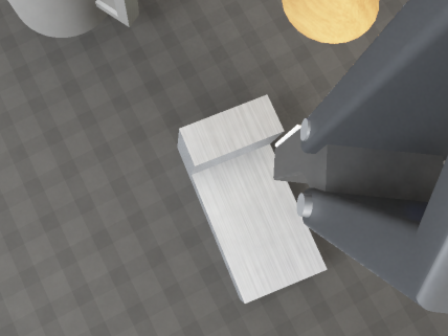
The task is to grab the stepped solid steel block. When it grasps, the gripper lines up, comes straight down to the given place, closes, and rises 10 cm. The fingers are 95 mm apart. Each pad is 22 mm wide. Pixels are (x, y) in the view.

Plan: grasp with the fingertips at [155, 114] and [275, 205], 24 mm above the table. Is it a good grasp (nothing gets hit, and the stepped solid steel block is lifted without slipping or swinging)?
No.
